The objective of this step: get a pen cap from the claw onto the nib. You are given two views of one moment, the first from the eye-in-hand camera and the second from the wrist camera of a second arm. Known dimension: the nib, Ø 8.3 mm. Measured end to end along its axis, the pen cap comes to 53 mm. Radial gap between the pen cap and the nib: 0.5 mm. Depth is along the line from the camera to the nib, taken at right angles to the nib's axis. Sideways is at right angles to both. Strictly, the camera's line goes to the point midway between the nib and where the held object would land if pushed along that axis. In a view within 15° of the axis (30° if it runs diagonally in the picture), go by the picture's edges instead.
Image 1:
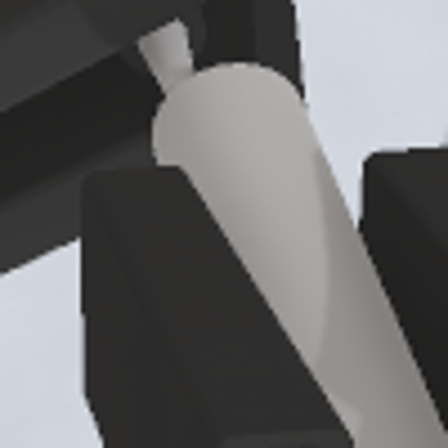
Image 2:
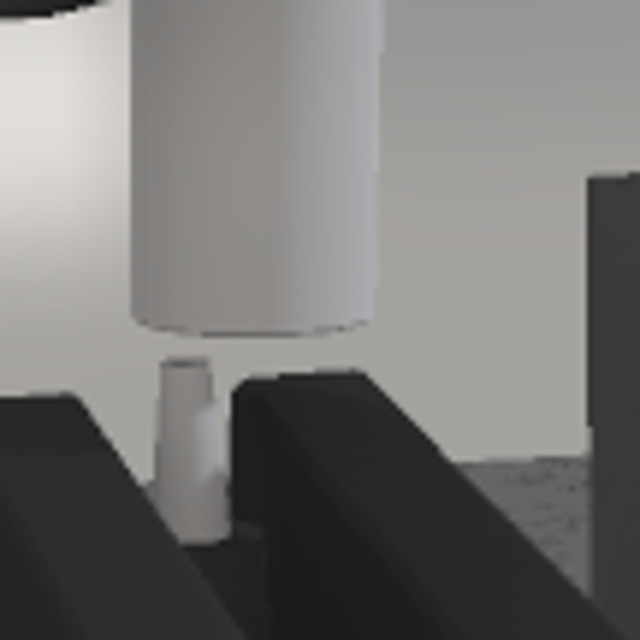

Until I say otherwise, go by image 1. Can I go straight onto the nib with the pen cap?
Not yet. Shift the pen cap 2.4 mm left and 3.3 mm towards the camera. Then guide it straight on.
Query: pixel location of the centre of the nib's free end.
(182, 92)
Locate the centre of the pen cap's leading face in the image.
(227, 125)
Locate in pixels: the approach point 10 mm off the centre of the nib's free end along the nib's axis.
(207, 160)
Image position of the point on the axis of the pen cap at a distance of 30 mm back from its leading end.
(318, 371)
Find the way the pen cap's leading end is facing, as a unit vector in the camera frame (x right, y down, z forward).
[-0.03, -0.58, 0.82]
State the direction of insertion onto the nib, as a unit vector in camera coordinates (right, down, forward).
[-0.02, -0.54, 0.84]
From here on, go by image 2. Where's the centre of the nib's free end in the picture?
(185, 361)
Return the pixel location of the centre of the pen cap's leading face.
(249, 317)
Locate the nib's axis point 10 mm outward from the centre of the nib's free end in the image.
(180, 169)
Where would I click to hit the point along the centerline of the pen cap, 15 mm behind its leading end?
(254, 28)
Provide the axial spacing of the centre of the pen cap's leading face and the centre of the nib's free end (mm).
1.8 mm
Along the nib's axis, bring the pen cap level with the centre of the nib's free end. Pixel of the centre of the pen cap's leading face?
(250, 351)
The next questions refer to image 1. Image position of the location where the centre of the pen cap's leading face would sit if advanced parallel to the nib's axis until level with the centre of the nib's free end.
(222, 114)
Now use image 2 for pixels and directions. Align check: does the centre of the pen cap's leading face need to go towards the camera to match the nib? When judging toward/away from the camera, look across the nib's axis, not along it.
yes
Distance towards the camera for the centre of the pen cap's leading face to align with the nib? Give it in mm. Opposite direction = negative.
+2.5
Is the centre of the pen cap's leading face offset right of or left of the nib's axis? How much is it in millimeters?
right, 3.3 mm
